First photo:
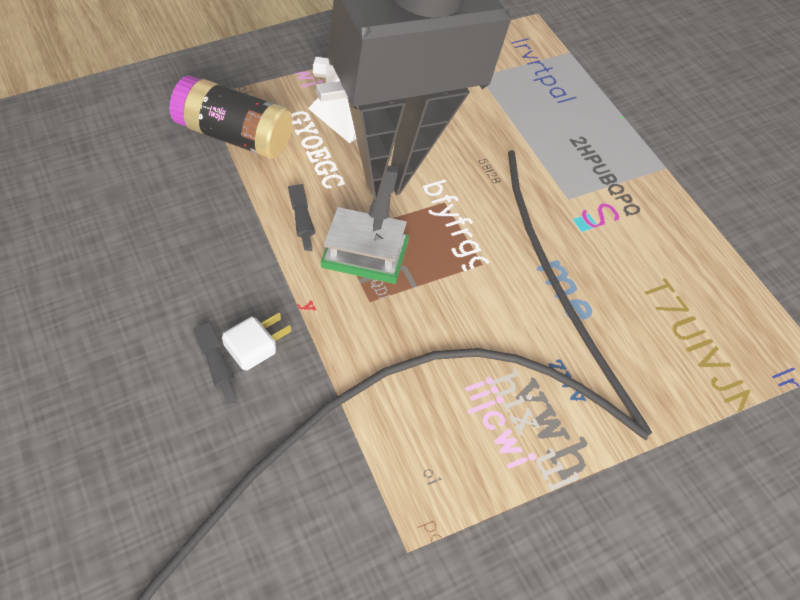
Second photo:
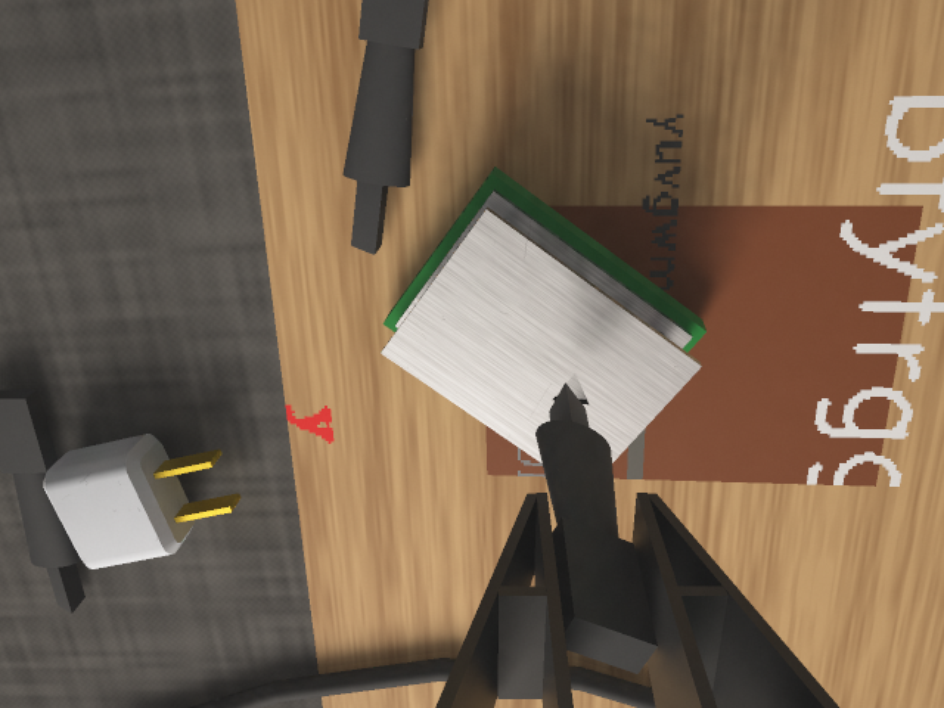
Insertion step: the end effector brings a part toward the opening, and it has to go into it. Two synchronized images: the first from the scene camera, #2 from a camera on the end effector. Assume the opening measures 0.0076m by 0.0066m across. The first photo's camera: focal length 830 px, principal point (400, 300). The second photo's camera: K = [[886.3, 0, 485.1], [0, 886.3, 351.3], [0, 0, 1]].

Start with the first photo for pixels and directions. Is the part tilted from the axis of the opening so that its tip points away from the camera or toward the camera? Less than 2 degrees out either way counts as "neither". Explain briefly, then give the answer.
If it were straight, the part would be seen about 40° from end-on
It's seen about 39° from end-on
Its back end leans 40 - 39 = 1° toward the camera, so its tip points away from the camera
Answer: neither

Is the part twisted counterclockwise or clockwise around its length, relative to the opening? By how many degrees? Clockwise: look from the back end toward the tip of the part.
Counterclockwise, 11 degrees

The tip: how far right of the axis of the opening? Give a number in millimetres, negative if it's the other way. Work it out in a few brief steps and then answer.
Tip at (375, 228), opening at (378, 237)
Gap along the axis ≈ 8.0 mm
Pushed straight in, it lands at (375, 235)
Its miss has a component of 2.6 px left
Scale that way ≈ 1.39 px/mm
Offset = 2.6 / 1.39 = 1.9 mm
Answer: -1.9

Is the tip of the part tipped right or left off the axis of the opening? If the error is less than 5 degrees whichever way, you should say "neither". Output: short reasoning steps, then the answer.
Tip at (375, 228)
50 mm back along its center line: (385, 182)
If it were straight, that would be at (377, 179)
The difference has a component of 8.7 px right
At about 1.51 px/mm, that's 8.7 / 1.51 = 5.8 mm
Its back end leans asin(5.8 / 50) = 7° that way, so its tip points left
Answer: Left

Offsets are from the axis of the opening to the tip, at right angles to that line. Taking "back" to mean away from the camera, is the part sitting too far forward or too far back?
too far back

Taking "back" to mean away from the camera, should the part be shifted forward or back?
forward
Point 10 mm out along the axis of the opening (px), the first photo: (378, 228)
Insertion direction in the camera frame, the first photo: [-0.04, 0.57, 0.82]
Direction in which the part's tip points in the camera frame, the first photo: [-0.16, 0.54, 0.82]
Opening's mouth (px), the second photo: (572, 392)
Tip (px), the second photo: (566, 399)
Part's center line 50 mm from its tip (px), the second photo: (595, 575)
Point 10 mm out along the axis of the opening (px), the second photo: (571, 415)
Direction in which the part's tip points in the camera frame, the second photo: [0.00, -0.45, 0.89]
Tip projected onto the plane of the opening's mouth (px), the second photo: (567, 382)
